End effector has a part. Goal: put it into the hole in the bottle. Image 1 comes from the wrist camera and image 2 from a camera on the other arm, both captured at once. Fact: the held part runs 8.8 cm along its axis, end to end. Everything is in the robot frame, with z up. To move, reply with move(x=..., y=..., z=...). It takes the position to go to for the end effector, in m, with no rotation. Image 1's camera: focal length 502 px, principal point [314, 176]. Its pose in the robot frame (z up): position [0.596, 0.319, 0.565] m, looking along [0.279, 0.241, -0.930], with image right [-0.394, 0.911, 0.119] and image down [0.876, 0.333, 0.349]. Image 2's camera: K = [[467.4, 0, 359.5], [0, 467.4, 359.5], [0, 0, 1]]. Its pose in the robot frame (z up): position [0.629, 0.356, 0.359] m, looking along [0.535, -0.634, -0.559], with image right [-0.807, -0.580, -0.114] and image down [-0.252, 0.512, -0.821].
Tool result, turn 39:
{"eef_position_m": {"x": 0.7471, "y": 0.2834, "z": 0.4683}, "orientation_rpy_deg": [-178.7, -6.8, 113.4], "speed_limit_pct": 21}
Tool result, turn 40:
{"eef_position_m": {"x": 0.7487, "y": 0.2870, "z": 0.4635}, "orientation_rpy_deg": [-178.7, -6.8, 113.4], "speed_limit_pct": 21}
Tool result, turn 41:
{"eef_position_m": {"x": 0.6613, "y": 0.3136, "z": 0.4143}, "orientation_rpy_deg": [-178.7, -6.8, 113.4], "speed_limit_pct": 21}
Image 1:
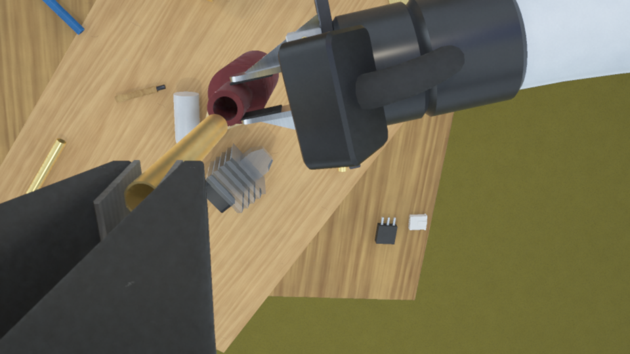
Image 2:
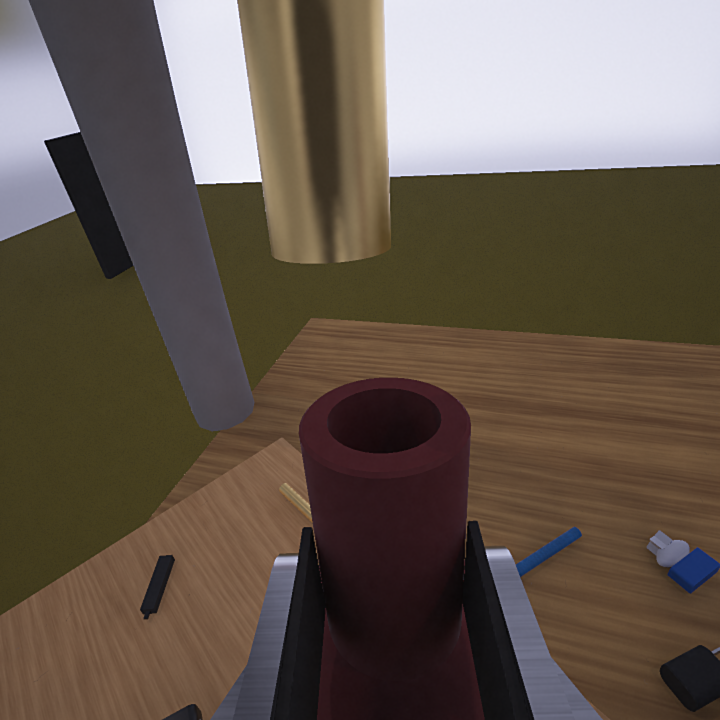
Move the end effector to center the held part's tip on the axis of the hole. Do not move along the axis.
move(x=0.6567, y=0.3133, z=0.4144)

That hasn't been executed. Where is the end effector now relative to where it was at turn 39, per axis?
{"x": -0.0858, "y": 0.0302, "z": -0.0540}

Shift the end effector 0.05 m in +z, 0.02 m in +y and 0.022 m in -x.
move(x=0.6393, y=0.3336, z=0.4643)
